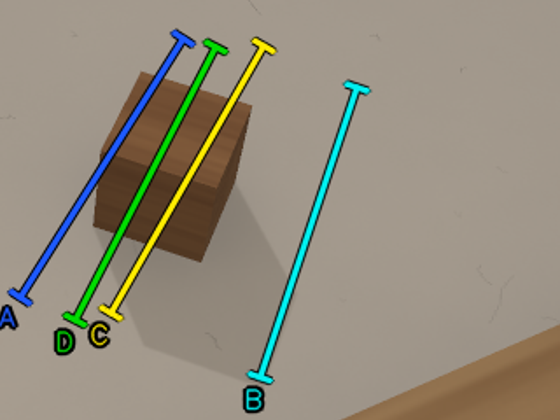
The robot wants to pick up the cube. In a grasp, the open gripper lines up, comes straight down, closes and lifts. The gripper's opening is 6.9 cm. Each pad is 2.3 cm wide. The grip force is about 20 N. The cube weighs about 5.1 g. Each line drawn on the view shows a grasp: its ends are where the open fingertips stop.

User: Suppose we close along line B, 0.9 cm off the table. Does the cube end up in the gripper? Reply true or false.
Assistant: false
